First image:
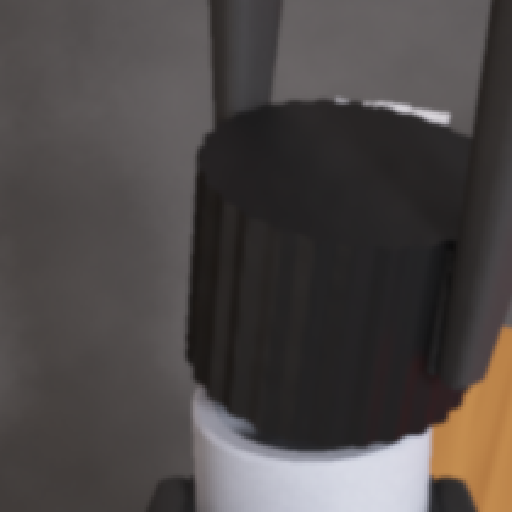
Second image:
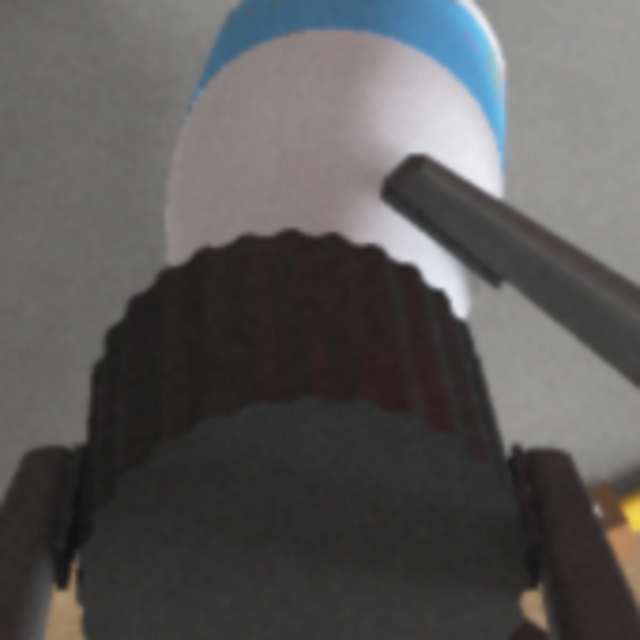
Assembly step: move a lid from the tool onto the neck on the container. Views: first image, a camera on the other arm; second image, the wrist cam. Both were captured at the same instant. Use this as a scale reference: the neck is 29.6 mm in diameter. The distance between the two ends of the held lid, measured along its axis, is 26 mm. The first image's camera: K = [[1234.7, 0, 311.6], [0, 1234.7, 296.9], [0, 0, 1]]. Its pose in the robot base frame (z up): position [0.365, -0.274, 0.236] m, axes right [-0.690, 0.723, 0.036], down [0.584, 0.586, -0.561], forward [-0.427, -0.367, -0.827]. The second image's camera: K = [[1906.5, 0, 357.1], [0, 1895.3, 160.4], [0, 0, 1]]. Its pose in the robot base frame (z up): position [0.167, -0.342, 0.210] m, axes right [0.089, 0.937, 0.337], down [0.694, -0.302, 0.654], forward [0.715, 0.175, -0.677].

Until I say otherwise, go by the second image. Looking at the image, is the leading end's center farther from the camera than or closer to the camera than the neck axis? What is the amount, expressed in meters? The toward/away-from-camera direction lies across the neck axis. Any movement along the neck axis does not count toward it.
0.0027 m closer

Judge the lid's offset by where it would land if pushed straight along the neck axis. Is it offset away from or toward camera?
Toward

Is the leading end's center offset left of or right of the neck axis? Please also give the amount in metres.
0.0006 m left

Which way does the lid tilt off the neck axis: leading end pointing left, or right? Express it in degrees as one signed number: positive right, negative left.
-9.3

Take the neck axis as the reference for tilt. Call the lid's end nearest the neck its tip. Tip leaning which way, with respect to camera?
Away from the camera.

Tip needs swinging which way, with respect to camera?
Toward the camera.
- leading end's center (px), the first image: [328, 354]
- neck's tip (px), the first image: [312, 397]
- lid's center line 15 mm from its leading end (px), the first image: [343, 250]
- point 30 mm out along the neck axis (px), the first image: [312, 168]
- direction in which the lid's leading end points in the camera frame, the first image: [-0.11, 0.83, 0.55]
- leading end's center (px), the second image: [287, 401]
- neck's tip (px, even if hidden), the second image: [295, 395]
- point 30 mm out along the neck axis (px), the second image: [254, 607]
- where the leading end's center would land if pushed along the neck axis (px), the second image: [294, 370]
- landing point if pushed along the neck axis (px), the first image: [328, 390]

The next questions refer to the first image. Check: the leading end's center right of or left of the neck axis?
right

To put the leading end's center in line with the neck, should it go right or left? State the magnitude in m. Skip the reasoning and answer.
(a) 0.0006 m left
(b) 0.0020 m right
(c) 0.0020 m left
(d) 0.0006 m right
c

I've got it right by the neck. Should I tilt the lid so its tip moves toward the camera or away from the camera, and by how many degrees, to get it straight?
Tip toward the camera, 7.2°

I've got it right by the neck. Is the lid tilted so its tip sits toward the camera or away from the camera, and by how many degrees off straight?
Tip away from the camera, 7.2°
